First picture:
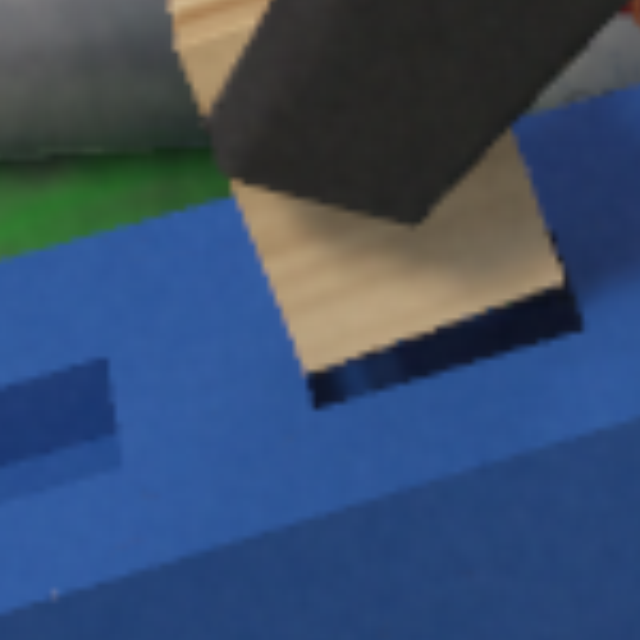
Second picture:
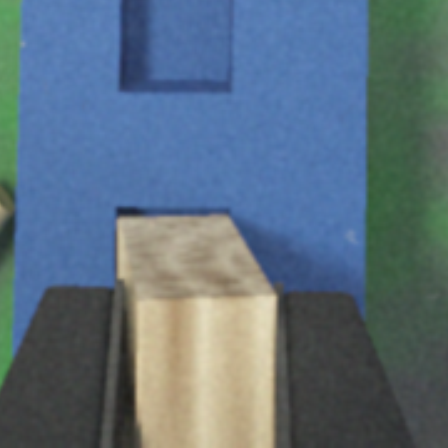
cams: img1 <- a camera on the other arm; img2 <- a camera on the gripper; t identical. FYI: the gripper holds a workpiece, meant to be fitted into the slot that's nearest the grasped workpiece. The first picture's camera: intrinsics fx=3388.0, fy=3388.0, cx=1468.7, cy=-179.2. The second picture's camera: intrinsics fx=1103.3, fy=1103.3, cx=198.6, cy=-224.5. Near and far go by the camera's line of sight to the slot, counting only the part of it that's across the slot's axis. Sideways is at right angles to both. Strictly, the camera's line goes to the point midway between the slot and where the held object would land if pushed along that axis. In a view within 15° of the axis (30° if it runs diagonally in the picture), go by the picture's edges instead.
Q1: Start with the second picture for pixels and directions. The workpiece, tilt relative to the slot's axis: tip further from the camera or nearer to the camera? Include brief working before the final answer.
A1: If it were straight, the workpiece would be seen about 22° from end-on
It's seen about 19° from end-on
Its back end leans 22 - 19 = 3° nearer to the camera, so its tip points further from the camera
Final answer: Further
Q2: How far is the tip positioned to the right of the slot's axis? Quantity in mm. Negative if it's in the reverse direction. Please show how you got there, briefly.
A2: Tip at (172, 302), slot at (171, 293)
Gap along the axis ≈ 2.0 mm
Pushed straight in, it lands at (171, 292)
Its miss has a component of 0.2 px to the right
Scale that way ≈ 11.38 px/mm
Offset = 0.2 / 11.38 = 0.0 mm
Final answer: 0.0
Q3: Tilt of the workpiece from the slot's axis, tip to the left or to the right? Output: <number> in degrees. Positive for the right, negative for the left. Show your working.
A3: Tip at (172, 302)
20 mm back along its center line: (204, 401)
If it were straight, that would be at (177, 425)
The difference has a component of 28.1 px to the right
At about 14.68 px/mm, that's 28.1 / 14.68 = 1.9 mm
Its back end leans asin(1.9 / 20) = 5° that way, so its tip points to the left
Final answer: -5
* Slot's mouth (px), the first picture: (436, 316)
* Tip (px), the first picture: (426, 289)
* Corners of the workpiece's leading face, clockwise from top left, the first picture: (289, 291), (537, 204), (566, 286), (307, 378)
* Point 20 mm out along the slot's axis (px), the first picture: (358, 26)
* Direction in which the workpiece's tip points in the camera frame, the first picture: [0.15, 0.87, 0.47]
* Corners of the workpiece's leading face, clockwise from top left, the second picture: (118, 216), (227, 214), (225, 387), (115, 392)
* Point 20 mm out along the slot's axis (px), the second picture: (176, 411)
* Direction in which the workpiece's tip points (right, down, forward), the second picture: [-0.13, 0.13, 0.98]
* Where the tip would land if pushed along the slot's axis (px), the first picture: (434, 317)
